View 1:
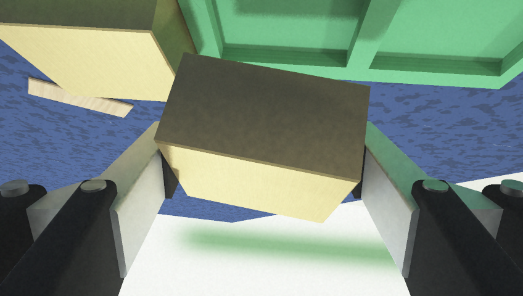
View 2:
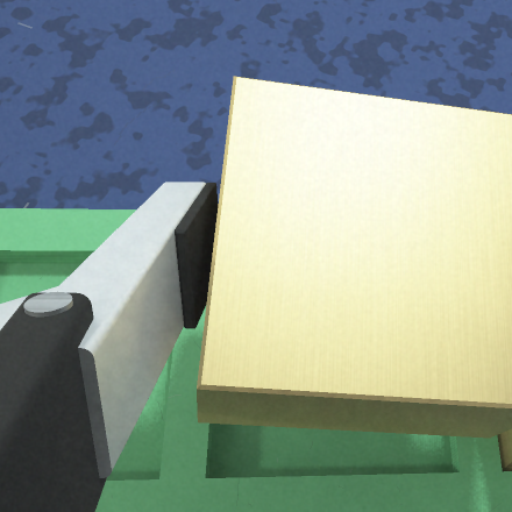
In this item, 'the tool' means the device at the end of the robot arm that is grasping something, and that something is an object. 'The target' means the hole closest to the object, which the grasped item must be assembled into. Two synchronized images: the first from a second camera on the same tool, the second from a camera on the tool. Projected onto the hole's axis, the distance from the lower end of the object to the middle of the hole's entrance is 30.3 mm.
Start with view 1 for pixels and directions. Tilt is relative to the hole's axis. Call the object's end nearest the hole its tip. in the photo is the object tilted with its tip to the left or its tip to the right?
right
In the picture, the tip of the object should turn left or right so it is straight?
left
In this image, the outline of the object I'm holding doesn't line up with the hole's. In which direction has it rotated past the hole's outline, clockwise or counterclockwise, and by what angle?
Clockwise, 3°.
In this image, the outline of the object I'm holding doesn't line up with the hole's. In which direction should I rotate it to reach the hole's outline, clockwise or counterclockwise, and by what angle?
Counterclockwise, 3°.
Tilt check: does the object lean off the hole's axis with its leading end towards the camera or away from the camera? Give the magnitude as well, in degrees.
6 deg away
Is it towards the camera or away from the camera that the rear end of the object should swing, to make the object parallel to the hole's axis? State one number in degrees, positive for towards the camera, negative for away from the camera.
-6
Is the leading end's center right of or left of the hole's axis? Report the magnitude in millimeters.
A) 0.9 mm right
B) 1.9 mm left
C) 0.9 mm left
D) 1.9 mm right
B
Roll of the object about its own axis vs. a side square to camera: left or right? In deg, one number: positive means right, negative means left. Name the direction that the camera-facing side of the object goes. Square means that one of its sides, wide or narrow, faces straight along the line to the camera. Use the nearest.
-3
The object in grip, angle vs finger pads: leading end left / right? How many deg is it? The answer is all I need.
12 deg right
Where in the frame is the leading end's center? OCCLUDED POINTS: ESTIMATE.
(271, 111)
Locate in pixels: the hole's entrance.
(284, 27)
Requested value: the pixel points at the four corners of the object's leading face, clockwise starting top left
(186, 52), (368, 85), (331, 153), (206, 129)
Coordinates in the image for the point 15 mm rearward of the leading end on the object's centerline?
(261, 156)
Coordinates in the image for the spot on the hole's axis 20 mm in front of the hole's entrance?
(280, 81)
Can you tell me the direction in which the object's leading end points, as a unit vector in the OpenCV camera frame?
[0.20, -0.90, 0.38]
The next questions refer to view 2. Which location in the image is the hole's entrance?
(332, 354)
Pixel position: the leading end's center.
(351, 291)
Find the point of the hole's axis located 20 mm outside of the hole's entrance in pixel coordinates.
(337, 315)
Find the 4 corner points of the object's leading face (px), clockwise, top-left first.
(230, 161), (472, 189), (485, 435), (201, 420)
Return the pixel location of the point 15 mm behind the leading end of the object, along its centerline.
(369, 260)
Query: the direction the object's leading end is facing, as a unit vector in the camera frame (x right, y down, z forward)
[-0.20, 0.41, 0.89]
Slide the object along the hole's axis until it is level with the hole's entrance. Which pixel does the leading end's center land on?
(341, 354)
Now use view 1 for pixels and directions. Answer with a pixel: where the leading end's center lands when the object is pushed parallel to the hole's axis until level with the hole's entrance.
(278, 26)
